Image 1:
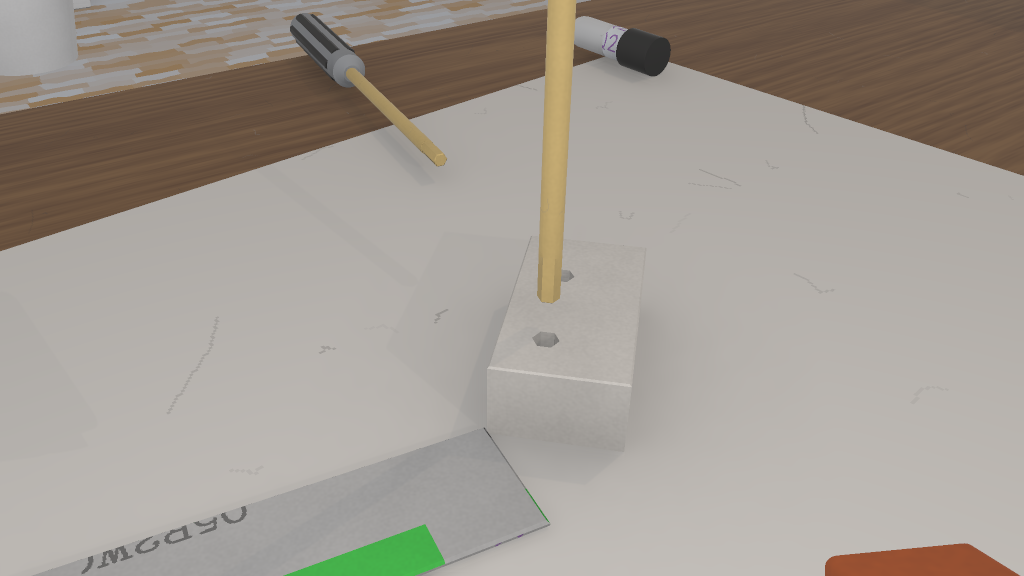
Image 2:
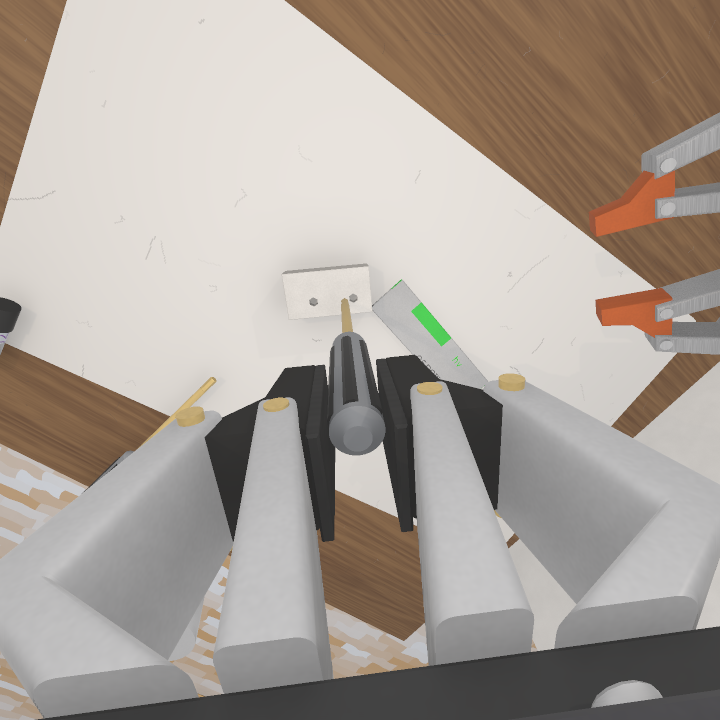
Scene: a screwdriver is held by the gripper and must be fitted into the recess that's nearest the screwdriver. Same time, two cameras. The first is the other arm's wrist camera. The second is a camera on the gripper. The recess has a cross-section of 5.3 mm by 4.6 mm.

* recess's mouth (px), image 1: x=545, y=339
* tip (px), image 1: x=548, y=298
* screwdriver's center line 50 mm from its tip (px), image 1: x=560, y=37
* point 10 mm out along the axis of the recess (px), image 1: x=547, y=295
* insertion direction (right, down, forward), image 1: [-0.02, 0.83, 0.55]
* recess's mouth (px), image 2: x=353, y=298
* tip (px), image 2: x=344, y=301
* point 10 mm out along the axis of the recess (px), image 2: x=354, y=301
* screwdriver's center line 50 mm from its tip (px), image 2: x=346, y=324
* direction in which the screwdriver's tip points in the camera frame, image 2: [-0.07, -0.35, 0.94]
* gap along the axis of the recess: 0.60 cm
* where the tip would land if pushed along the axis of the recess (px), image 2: x=344, y=299
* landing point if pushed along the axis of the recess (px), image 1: x=547, y=323
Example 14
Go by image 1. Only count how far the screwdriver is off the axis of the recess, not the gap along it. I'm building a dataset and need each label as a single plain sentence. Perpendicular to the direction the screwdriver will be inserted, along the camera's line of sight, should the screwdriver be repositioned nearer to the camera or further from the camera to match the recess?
It should be repositioned nearer to the camera.
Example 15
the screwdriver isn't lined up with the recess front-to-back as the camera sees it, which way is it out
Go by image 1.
back, away from the camera
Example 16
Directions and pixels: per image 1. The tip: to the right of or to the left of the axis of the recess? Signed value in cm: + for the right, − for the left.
+0.01
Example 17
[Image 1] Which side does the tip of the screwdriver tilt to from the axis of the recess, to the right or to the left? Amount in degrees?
0°
